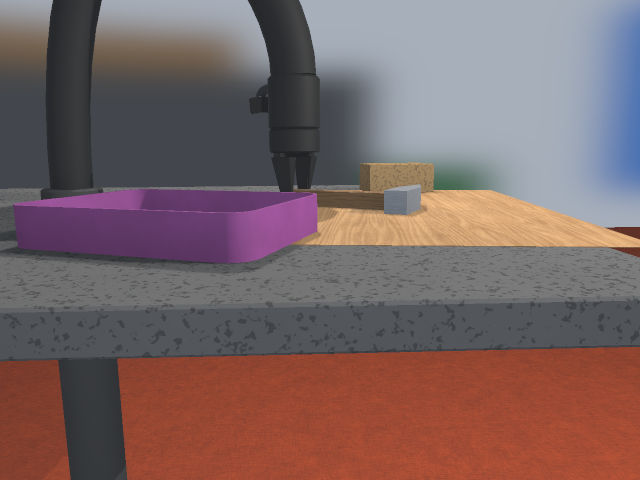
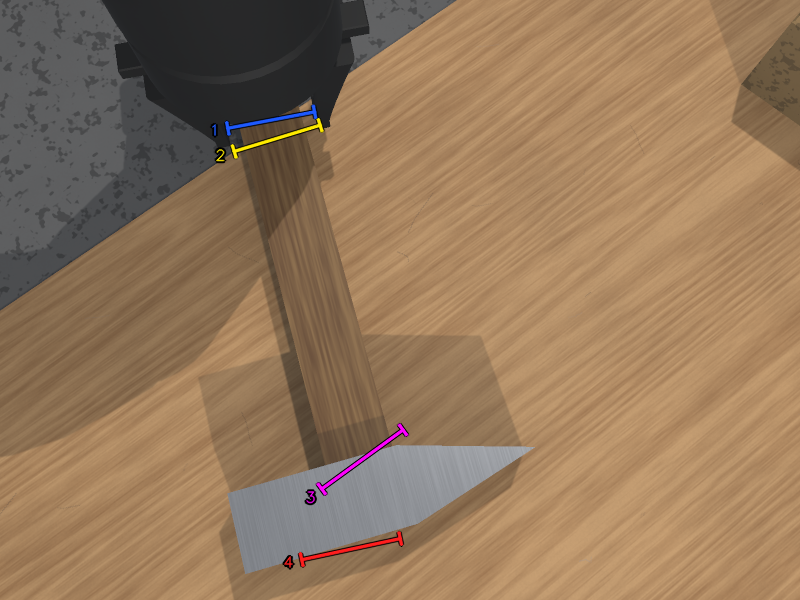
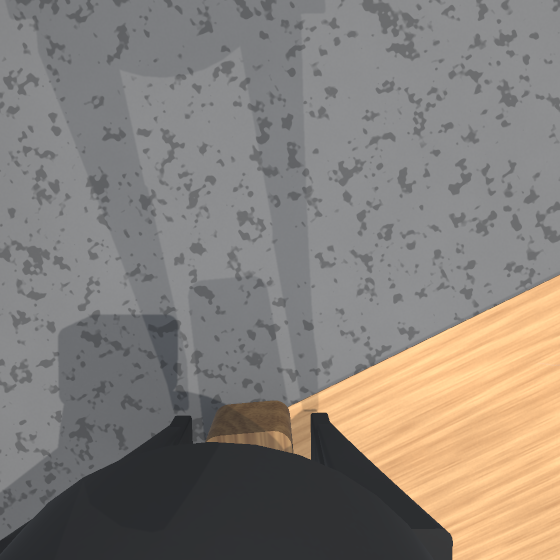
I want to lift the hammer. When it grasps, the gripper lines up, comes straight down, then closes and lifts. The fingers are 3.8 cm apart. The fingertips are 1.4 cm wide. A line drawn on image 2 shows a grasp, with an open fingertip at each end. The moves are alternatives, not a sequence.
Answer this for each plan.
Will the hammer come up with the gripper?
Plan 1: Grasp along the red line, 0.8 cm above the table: No.
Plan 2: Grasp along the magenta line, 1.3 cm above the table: No.
